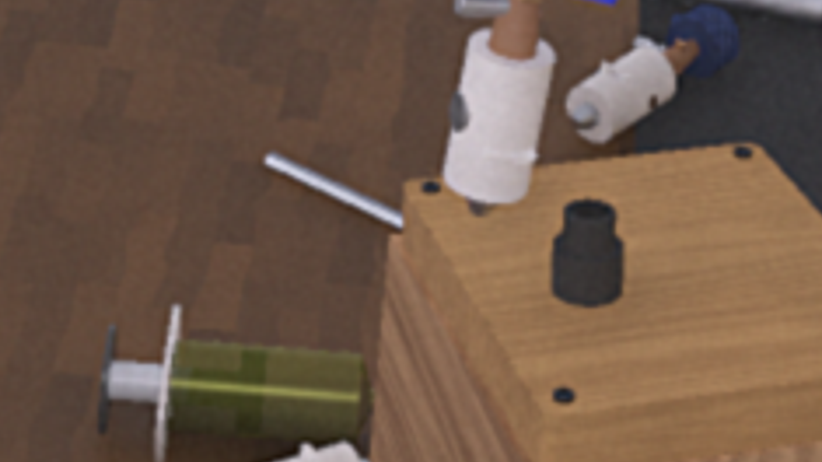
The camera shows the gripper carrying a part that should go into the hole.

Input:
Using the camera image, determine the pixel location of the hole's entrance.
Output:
(589, 209)

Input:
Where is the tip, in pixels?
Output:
(479, 212)

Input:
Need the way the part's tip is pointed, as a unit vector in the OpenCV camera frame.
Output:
[-0.17, 0.95, 0.25]

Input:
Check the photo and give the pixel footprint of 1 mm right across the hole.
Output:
4.8

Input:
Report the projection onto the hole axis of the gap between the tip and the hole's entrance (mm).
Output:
9.0 mm

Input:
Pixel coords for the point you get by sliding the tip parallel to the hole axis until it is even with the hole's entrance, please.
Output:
(478, 253)

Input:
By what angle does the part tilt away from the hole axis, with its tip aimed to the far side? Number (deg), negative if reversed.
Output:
1

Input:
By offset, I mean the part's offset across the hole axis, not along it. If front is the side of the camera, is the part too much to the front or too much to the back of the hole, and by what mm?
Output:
Too much to the front, 21.2 mm.

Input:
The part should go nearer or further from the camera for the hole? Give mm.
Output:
Further, 21.2 mm.

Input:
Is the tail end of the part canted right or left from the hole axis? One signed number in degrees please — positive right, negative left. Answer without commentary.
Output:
9

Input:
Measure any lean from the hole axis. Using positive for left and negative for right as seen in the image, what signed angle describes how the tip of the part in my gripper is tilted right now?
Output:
9°

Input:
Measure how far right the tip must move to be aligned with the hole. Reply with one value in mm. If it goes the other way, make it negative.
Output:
22.6

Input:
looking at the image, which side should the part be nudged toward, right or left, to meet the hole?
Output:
right
